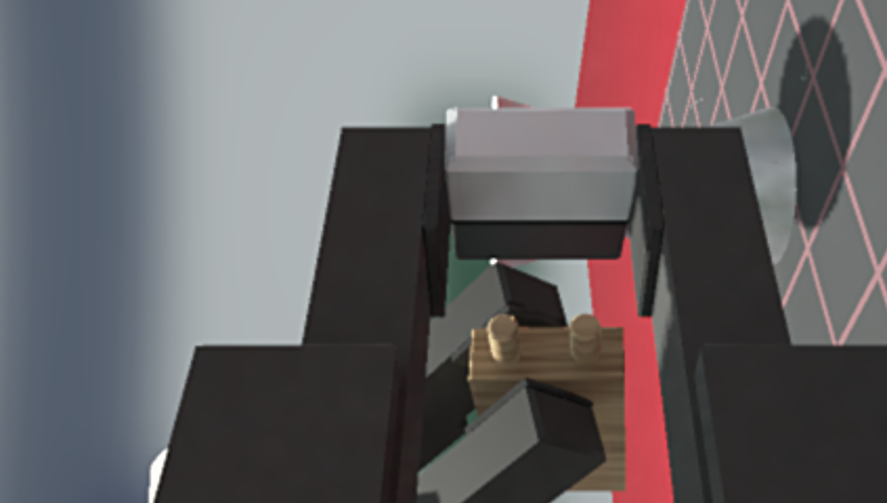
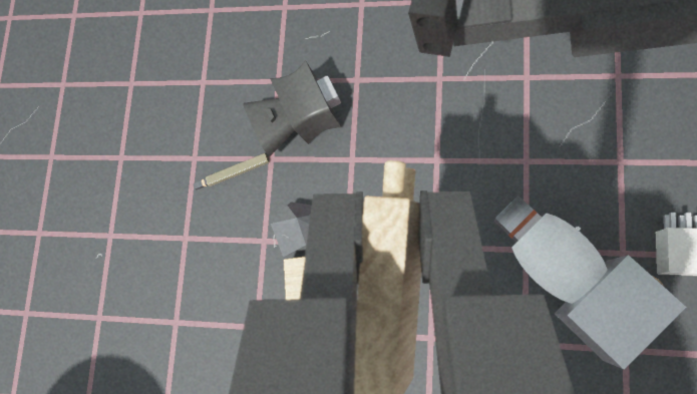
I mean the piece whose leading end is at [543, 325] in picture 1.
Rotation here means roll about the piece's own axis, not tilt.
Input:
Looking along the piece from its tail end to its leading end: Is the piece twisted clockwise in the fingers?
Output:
no
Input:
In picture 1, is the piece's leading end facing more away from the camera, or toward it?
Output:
toward
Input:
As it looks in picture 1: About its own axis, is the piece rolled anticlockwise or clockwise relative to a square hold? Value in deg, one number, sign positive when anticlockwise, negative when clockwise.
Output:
-14
